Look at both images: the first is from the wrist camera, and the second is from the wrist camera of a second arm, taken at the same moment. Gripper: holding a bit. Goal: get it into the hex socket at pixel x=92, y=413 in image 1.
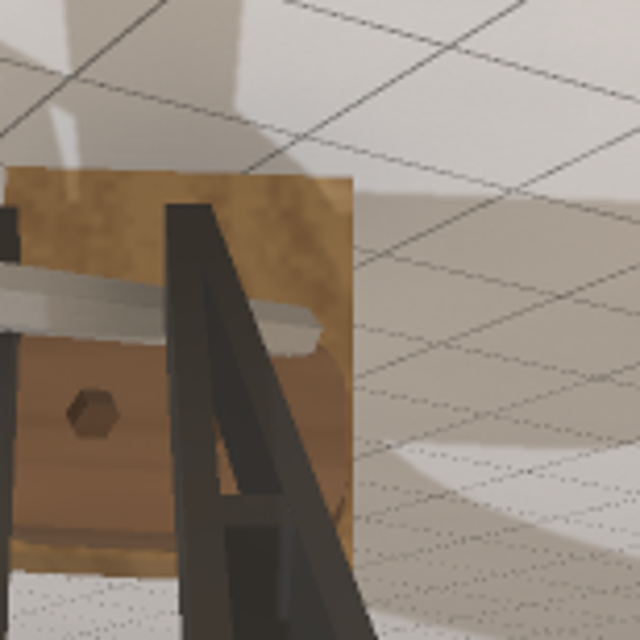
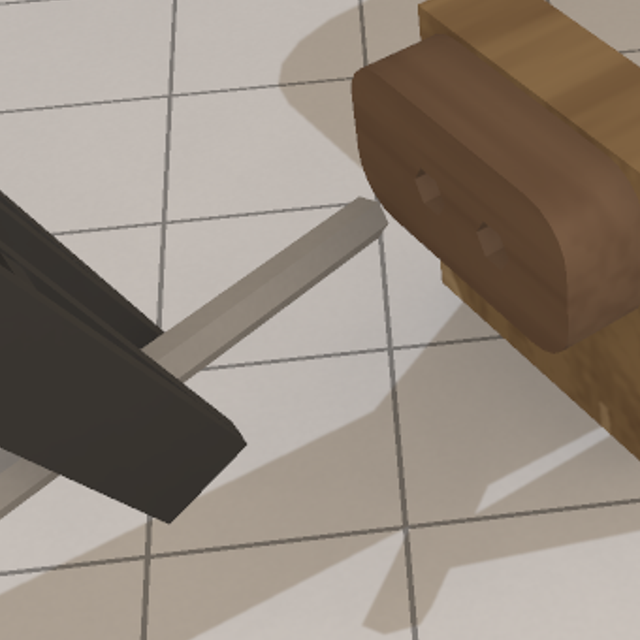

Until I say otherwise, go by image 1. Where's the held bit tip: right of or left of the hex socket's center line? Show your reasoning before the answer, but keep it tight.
Tip at (299, 332), hex socket at (92, 413)
Gap along the axis ≈ 1.9 mm
Pushed straight in, it lands at (300, 338)
Its miss has a component of 217.6 px right
Scale that way ≈ 11.02 px/mm
Offset = 217.6 / 11.02 = 19.7 mm
So: right
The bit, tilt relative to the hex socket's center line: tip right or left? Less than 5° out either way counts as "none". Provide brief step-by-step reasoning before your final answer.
Tip at (299, 332)
30 mm back along its center line: (143, 313)
If it were straight, that would be at (298, 217)
The difference has a component of 169.8 px left
At about 13.03 px/mm, that's 169.8 / 13.03 = 13.0 mm
Its tail end leans asin(13.0 / 30) = 26° that way, so its tip points right
So: right
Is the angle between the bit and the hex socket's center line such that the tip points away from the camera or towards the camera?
away
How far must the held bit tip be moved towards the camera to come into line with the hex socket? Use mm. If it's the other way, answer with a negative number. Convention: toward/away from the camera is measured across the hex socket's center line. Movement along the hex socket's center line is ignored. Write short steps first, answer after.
Image 1: tip at (299, 332), hex socket at (92, 413)
Image 2: tip at (370, 216), hex socket at (492, 246)
Let g be the gap along the axis, d the offset away from image 1's camera, and s the offset to the right in image 1
s ≈ 19.8 mm
In image 1 it looks -1.0 mm out along the axis: 0.26 g + 0.94 d - 0.21 s = -1.0
In image 2 it looks 9.3 mm out along the axis: 0.91 g + 0.23 d + 0.35 s = 9.3
Solving: g = 1.9 mm, d = 2.8 mm
So: 2.8
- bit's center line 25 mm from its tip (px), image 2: (217, 326)
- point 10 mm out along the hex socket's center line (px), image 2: (402, 293)
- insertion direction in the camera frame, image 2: [0.79, -0.41, 0.45]
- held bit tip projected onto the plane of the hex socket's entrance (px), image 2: (386, 208)
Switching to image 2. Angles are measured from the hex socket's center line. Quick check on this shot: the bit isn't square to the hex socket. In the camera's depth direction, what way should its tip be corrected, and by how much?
Toward the camera, 26°
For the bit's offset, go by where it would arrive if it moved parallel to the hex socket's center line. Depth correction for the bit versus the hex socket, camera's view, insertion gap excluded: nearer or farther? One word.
nearer
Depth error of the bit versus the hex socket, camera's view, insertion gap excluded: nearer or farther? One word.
farther
